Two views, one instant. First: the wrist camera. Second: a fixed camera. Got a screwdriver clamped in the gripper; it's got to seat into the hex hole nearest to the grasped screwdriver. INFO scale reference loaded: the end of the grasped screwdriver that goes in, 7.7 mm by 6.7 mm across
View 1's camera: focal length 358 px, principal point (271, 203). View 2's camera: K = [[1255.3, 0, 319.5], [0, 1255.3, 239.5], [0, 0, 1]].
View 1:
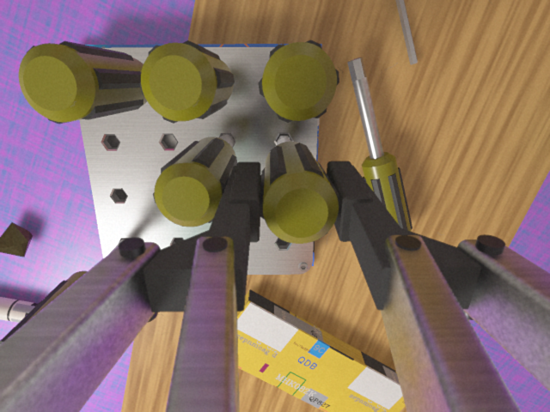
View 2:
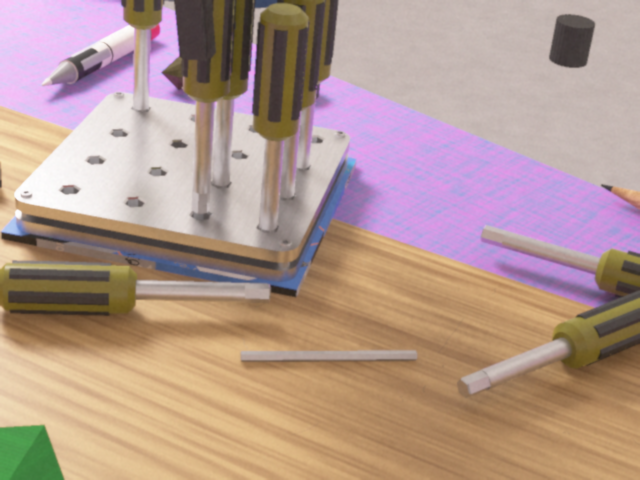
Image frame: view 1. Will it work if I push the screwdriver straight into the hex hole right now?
Yes. It's lined up and straight, so guide it straight in.
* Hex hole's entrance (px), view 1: (283, 141)
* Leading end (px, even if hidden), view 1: (284, 142)
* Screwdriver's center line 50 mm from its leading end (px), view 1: (289, 163)
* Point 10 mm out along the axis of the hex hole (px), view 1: (284, 144)
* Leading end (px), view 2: (200, 210)
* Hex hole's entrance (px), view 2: (200, 214)
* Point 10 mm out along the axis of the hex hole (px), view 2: (201, 193)
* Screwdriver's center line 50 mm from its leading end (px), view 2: (205, 101)
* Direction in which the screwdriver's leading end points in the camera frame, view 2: [-0.09, 0.86, 0.50]
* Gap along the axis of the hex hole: 0.19 cm
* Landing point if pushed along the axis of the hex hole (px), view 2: (200, 214)
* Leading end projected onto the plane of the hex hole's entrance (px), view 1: (283, 141)
